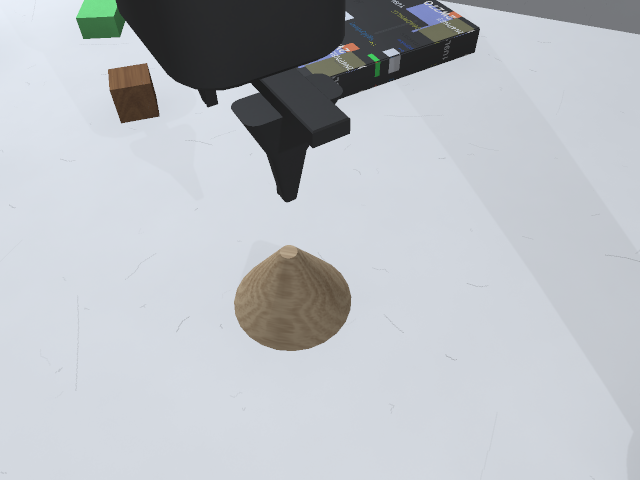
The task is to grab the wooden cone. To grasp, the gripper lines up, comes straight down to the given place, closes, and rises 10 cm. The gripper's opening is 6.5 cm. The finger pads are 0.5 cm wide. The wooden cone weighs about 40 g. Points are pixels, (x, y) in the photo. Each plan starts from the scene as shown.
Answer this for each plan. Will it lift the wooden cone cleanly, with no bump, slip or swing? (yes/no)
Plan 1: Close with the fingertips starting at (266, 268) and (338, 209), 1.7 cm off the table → no
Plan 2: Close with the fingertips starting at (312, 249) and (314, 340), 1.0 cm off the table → no
